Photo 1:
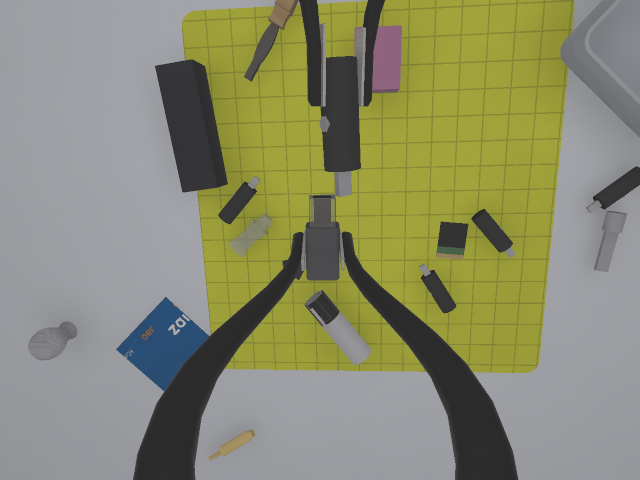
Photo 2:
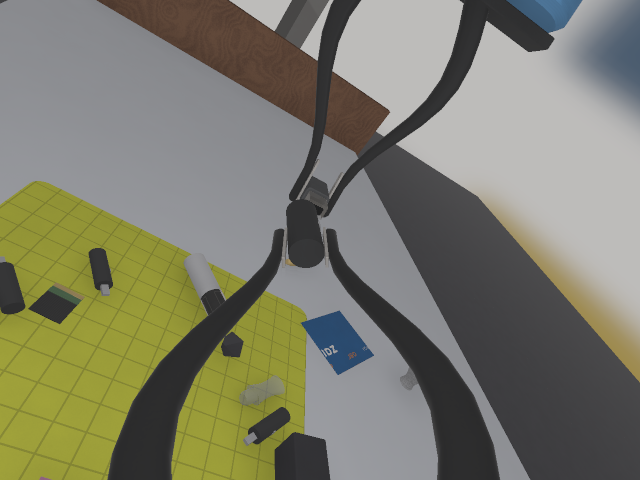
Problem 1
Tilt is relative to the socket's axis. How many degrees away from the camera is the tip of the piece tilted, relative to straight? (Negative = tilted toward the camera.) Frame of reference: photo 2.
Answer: -1.6°

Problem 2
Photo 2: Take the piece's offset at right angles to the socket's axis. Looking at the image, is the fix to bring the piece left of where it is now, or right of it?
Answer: The fix is to bring it right.

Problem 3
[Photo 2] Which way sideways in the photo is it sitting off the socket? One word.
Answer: left

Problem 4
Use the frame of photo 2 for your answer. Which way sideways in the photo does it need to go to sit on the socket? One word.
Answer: right

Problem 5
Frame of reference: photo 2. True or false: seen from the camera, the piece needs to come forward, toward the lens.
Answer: False

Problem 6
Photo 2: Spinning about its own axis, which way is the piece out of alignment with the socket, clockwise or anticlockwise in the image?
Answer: It's out anticlockwise.

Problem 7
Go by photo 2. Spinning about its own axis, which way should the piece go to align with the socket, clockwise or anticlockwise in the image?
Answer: It should go clockwise.

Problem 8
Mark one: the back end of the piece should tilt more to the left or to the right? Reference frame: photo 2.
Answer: left
